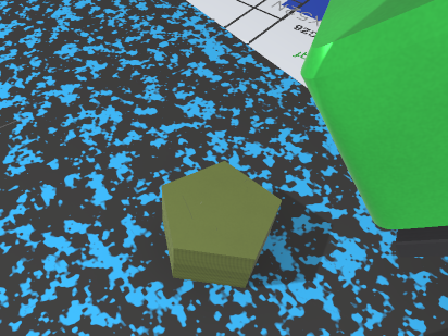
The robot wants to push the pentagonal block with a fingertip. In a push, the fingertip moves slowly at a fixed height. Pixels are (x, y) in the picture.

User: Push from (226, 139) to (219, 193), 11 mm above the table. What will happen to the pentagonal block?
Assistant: It slides along with almost no turn.
